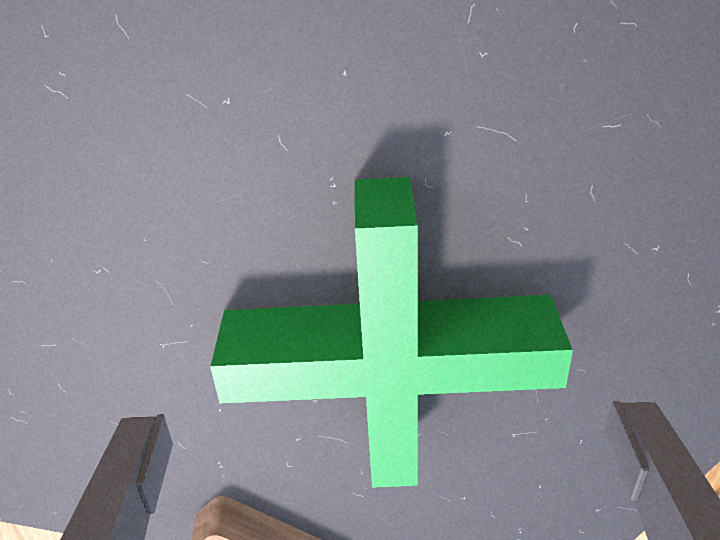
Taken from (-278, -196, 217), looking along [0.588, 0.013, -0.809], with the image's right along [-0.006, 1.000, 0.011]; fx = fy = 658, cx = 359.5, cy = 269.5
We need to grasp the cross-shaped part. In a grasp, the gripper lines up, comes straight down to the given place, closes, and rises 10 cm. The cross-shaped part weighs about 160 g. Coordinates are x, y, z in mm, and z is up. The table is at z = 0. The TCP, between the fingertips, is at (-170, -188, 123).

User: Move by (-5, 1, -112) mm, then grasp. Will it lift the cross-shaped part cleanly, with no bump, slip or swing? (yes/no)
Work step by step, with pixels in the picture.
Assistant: Open fingertips: (242, 165) and (511, 156)
Their height above the table: 11 mm
Way in: clear.
Between the pads: nothing. They close 7 mm to the side of it.
Answer: no

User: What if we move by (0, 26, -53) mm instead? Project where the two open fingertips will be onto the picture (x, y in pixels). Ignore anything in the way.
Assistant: (306, 279) and (642, 268)

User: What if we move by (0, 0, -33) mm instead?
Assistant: (198, 326) and (565, 314)
